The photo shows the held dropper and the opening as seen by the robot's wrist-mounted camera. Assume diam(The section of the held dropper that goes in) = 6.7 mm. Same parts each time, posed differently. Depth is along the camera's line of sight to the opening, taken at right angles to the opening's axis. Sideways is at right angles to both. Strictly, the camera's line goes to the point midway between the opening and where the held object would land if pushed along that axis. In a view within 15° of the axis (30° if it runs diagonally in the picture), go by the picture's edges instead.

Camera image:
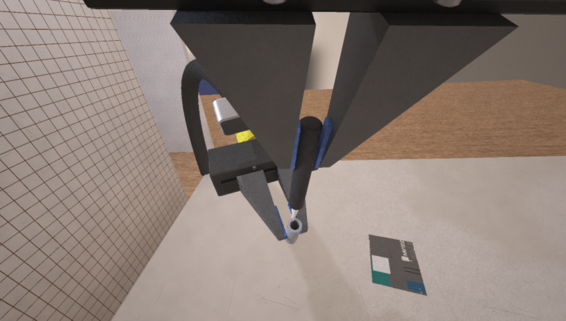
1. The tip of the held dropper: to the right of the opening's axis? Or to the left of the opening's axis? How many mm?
Left, 2.3 mm
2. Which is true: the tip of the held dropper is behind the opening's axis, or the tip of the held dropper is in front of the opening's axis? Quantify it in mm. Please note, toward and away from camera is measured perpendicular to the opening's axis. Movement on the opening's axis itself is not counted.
Behind, 3.5 mm
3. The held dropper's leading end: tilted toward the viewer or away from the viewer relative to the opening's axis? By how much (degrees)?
Toward, 8°
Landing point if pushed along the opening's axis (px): (293, 220)
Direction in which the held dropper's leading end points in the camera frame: [-0.04, 0.66, 0.75]

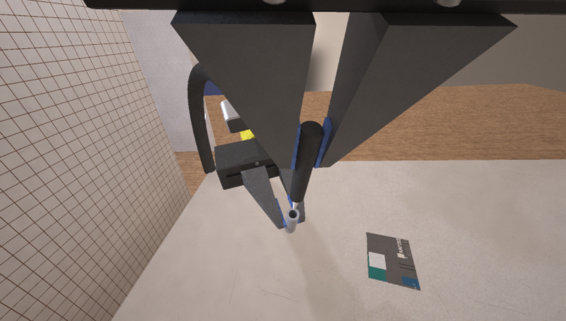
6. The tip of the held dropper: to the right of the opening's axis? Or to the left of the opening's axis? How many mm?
0.0 mm
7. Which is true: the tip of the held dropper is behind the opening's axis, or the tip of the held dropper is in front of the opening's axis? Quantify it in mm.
0.0 mm
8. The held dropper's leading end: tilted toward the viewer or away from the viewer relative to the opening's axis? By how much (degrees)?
0°
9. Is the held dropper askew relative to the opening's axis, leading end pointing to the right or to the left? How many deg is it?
0°
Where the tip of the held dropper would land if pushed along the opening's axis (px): (292, 214)
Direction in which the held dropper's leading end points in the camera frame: [-0.03, 0.56, 0.83]

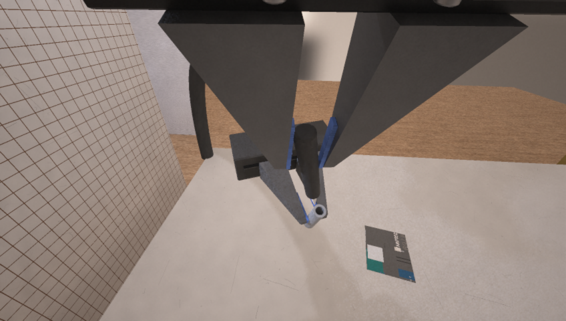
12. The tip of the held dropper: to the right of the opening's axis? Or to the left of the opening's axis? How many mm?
Left, 6.3 mm
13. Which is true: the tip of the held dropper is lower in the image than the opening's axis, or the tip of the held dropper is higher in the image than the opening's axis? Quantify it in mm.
Higher, 3.7 mm
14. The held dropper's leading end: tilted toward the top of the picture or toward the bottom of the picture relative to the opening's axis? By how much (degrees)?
0°
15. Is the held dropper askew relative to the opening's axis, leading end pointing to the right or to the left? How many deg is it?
Right, 16°
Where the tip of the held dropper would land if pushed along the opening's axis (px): (312, 206)
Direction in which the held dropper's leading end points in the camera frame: [0.18, 0.50, 0.85]

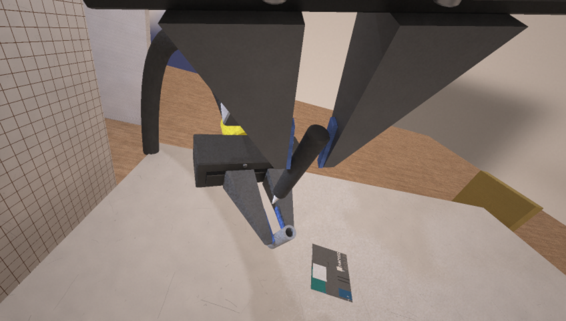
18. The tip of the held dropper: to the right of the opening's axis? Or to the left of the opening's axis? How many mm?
Left, 16.6 mm
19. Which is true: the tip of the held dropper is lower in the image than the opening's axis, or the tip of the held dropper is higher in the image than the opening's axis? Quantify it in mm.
Higher, 22.4 mm
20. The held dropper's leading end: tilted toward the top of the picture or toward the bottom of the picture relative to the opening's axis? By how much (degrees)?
Up, 3°
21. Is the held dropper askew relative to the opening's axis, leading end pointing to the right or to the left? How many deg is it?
Right, 8°
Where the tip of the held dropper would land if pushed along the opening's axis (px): (271, 204)
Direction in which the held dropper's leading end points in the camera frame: [-0.25, 0.48, 0.84]

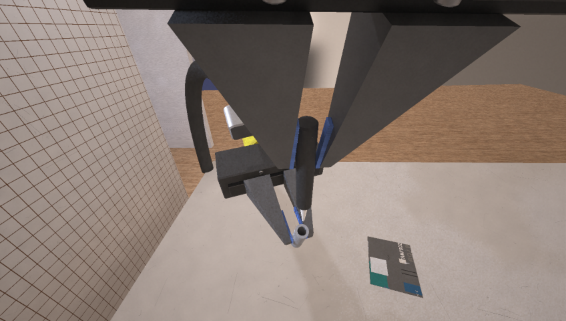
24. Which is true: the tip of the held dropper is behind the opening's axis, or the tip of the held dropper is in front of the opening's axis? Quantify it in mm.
Behind, 5.6 mm
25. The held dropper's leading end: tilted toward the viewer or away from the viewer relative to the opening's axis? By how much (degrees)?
Toward, 5°
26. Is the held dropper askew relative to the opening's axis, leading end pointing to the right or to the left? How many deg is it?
Right, 10°
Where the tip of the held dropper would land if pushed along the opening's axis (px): (301, 223)
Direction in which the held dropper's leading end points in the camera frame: [0.06, 0.67, 0.74]

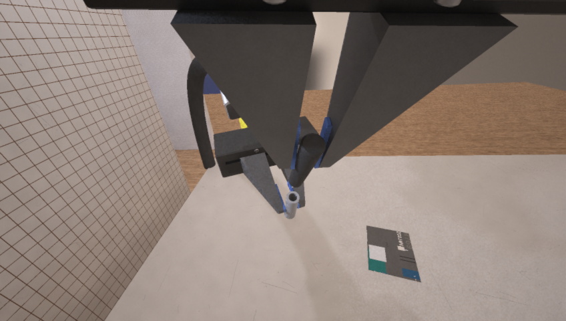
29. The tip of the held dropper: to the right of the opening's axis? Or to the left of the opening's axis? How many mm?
Left, 1.7 mm
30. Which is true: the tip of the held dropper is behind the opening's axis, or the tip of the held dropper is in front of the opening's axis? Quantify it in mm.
Behind, 7.5 mm
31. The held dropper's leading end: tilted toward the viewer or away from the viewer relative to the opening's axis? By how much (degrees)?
Away, 15°
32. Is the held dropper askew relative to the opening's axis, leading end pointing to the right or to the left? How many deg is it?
Left, 3°
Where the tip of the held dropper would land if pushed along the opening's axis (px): (292, 189)
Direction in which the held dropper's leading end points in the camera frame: [-0.04, 0.30, 0.95]

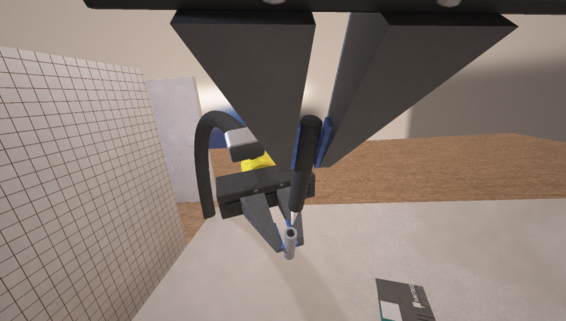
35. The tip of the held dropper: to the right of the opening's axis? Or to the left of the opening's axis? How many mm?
Right, 0.7 mm
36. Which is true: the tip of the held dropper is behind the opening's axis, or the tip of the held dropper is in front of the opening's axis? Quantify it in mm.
In front, 4.6 mm
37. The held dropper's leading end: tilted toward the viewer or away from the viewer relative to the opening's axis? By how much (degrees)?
Away, 4°
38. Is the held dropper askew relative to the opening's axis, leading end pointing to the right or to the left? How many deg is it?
Left, 3°
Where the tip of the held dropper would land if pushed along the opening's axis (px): (291, 237)
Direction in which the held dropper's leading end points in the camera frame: [-0.06, 0.70, 0.71]

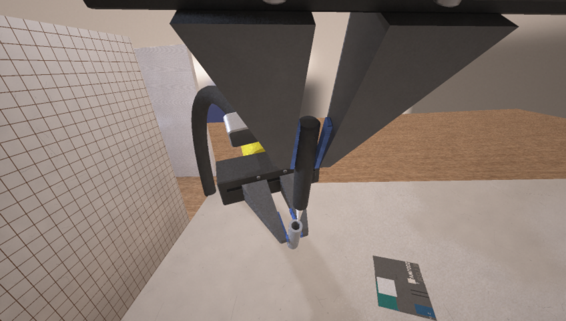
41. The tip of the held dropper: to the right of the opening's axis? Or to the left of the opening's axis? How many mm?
Right, 1.5 mm
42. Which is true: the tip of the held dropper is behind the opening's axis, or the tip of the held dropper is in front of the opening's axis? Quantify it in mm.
In front, 0.6 mm
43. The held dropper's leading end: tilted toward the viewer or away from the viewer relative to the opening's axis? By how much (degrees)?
Toward, 1°
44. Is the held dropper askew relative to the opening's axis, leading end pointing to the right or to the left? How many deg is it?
Right, 2°
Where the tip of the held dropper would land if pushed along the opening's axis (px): (297, 226)
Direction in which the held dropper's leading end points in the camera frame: [0.01, 0.67, 0.74]
